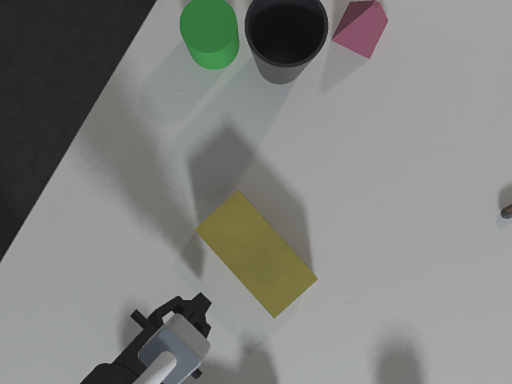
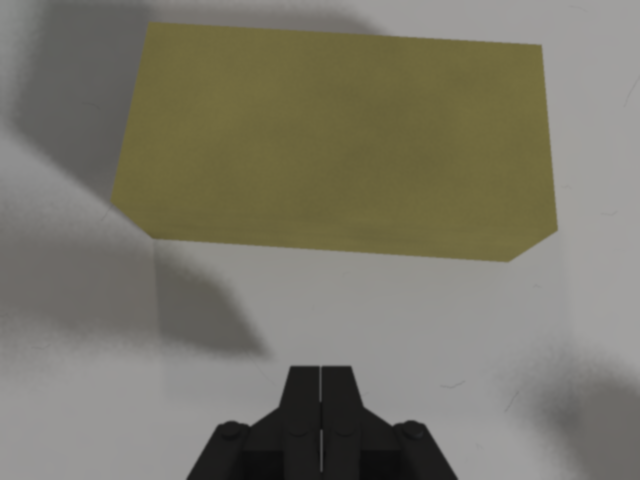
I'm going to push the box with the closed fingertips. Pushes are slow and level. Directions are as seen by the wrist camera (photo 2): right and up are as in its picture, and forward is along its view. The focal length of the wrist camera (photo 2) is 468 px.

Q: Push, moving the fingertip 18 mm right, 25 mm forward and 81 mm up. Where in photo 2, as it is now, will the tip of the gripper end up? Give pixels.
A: (373, 127)

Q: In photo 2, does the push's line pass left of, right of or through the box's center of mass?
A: Right of it

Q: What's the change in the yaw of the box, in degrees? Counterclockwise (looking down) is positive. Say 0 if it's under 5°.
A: 15
